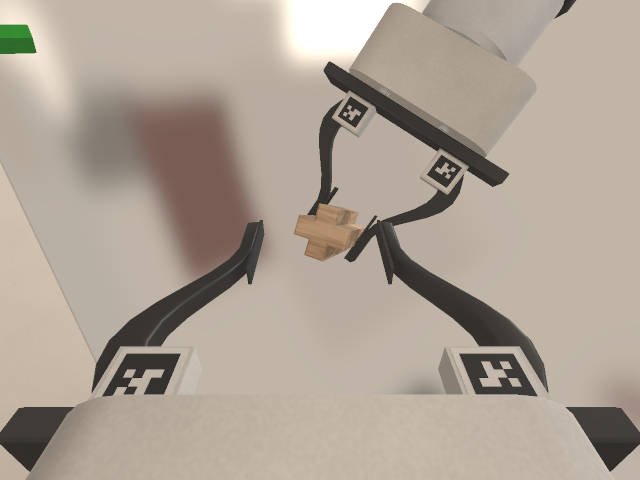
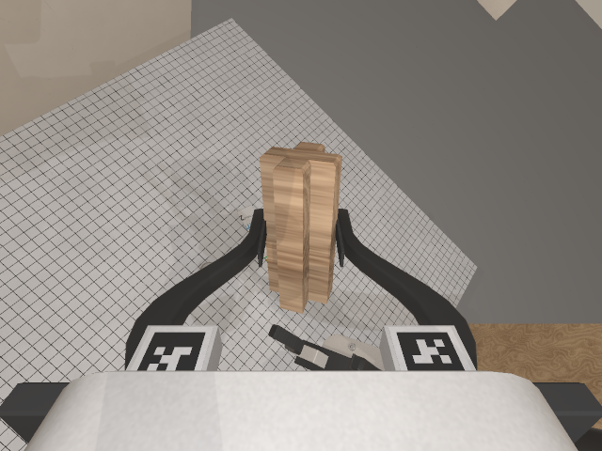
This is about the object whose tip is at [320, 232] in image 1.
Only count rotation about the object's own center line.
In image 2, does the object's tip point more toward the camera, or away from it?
Away

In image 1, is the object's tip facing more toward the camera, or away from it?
Toward

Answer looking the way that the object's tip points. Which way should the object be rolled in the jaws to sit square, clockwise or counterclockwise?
Counterclockwise

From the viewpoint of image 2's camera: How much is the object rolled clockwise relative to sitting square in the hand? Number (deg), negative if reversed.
18.2

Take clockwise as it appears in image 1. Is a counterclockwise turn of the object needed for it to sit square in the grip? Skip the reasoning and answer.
No
